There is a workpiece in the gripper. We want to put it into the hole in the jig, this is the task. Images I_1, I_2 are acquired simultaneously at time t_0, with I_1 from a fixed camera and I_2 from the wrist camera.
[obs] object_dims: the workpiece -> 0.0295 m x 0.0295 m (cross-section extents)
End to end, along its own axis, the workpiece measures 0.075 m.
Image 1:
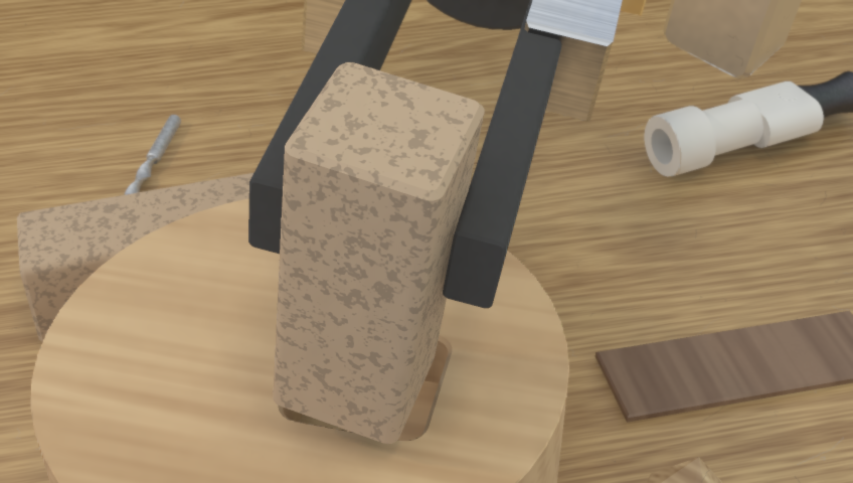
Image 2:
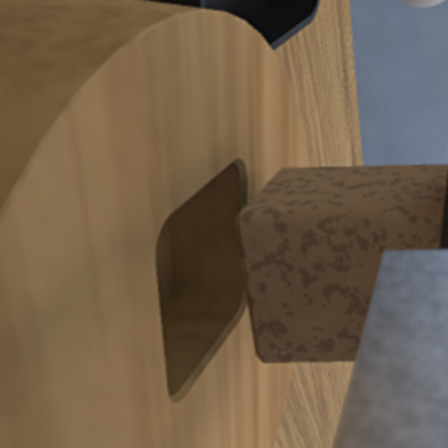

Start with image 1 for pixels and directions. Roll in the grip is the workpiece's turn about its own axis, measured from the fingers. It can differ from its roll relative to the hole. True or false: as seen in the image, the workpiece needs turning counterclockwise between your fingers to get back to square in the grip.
True

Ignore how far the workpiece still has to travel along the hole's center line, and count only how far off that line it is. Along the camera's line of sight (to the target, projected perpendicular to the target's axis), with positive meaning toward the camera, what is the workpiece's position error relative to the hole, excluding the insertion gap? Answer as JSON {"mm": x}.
{"mm": 7.8}

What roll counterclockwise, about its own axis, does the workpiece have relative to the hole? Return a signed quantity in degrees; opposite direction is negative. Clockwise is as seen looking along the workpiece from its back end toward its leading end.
-5

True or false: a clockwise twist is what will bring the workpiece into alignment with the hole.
False

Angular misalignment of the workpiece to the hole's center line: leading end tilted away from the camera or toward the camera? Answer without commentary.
Away

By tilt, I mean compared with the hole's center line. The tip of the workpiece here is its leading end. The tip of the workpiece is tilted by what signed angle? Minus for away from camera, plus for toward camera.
-7°

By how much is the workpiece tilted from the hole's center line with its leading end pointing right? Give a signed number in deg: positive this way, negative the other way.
-6

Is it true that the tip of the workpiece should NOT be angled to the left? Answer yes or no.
yes
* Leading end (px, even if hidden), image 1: [355, 378]
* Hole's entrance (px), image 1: [367, 376]
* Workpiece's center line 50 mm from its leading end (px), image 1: [375, 222]
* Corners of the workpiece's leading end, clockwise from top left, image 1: [322, 317], [430, 354], [391, 444], [276, 402]
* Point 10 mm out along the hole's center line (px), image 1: [366, 345]
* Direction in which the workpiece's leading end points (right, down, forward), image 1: [-0.12, 0.69, 0.71]
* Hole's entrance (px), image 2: [210, 274]
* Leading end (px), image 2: [268, 260]
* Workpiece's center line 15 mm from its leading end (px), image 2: [347, 258]
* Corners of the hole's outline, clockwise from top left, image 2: [156, 232], [244, 156], [248, 303], [172, 408]
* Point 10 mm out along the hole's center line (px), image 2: [265, 282]
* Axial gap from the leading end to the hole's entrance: 7.5 mm
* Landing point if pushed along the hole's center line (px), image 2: [229, 254]
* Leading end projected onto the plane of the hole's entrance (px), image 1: [356, 400]
